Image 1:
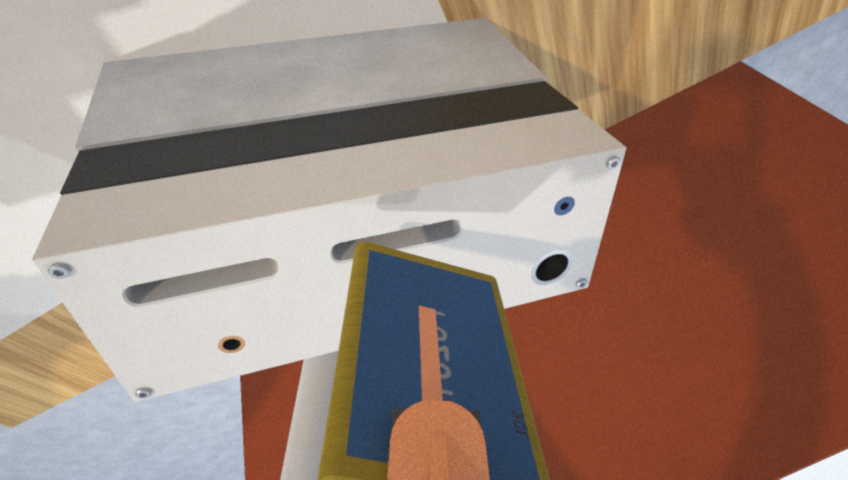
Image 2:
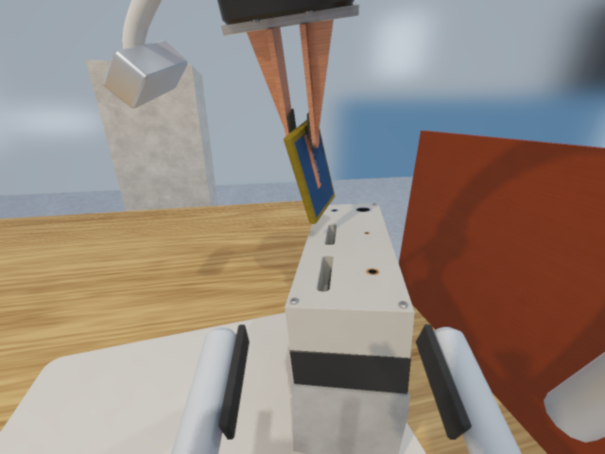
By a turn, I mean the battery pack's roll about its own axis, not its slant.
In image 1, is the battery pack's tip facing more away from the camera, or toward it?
away

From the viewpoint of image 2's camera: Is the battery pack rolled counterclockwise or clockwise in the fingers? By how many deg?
clockwise, 16.8 degrees
